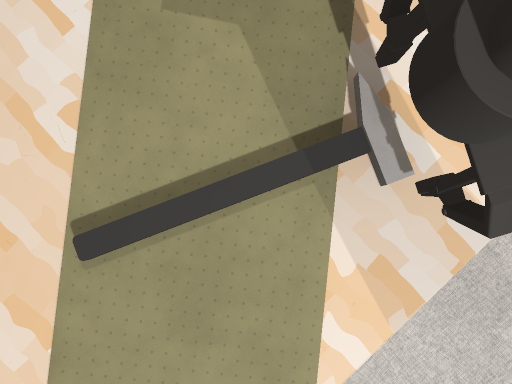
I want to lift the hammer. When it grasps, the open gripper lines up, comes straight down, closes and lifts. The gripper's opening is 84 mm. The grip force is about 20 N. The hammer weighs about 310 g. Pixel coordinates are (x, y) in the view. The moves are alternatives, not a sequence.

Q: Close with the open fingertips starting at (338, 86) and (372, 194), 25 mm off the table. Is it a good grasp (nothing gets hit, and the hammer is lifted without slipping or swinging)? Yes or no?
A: No

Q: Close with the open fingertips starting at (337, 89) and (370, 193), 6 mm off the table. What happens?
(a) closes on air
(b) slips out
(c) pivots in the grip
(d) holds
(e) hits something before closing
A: d

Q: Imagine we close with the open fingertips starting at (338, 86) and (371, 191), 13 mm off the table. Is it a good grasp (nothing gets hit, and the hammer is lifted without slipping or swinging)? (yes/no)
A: yes

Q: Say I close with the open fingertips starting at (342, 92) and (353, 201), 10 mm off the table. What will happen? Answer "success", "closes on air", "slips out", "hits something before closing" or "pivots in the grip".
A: success

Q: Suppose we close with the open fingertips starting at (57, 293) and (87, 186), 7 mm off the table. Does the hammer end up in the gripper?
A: No

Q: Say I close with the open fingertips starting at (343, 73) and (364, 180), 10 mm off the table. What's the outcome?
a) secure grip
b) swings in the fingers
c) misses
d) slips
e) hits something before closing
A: a

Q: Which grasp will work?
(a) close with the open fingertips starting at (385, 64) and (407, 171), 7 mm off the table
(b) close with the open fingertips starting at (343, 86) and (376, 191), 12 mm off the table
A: (b)

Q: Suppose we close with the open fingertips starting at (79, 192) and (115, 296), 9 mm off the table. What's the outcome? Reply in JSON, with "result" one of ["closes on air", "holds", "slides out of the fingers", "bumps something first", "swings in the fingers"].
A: {"result": "swings in the fingers"}

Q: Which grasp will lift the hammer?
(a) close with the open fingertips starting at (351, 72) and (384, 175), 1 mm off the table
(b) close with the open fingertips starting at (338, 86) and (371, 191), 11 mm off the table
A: (b)
